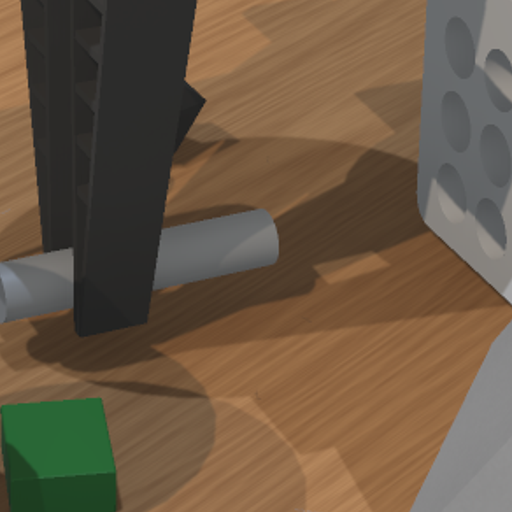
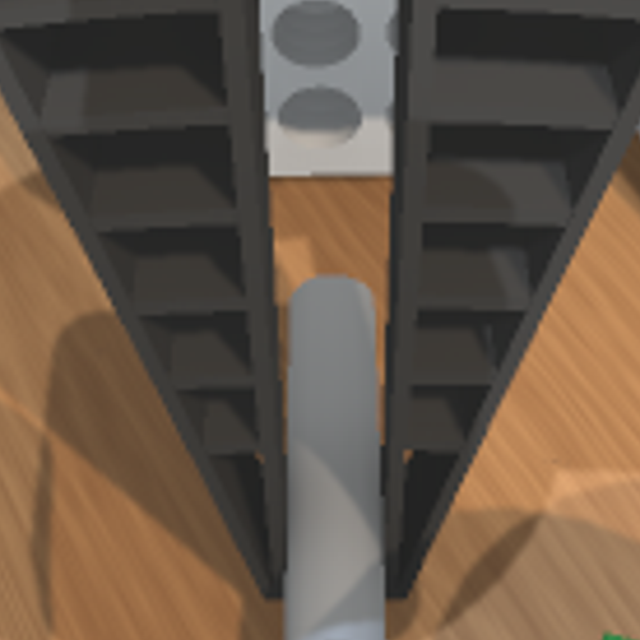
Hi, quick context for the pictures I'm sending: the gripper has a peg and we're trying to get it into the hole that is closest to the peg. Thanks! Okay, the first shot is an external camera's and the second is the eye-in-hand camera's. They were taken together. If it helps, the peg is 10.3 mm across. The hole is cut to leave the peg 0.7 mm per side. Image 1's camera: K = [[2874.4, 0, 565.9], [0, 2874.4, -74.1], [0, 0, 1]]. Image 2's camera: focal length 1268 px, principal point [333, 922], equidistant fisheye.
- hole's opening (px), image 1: [451, 193]
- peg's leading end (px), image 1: [266, 236]
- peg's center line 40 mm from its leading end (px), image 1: [57, 281]
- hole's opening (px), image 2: [319, 118]
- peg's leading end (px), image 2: [331, 303]
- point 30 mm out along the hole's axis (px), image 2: [320, 256]
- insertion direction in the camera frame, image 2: [-0.01, -0.96, 0.28]
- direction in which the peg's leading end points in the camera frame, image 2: [-0.01, -0.96, 0.28]
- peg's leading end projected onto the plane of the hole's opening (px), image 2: [329, 117]
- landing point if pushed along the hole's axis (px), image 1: [455, 196]
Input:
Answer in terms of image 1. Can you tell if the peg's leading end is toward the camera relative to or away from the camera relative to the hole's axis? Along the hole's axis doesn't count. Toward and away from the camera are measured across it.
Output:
toward
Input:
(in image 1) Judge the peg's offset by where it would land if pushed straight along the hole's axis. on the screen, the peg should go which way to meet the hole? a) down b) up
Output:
b
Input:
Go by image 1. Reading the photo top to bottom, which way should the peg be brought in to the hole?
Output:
Toward the top
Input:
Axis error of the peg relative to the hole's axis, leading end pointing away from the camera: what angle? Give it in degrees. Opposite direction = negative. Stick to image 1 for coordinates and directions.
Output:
0
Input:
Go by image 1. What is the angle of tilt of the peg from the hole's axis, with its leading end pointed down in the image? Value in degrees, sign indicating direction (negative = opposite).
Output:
0
